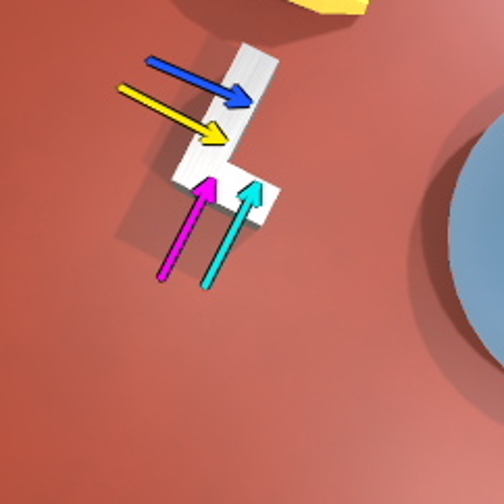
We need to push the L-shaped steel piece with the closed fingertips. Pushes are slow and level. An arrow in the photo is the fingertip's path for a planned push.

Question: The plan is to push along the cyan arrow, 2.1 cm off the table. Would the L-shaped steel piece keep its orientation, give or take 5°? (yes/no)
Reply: no
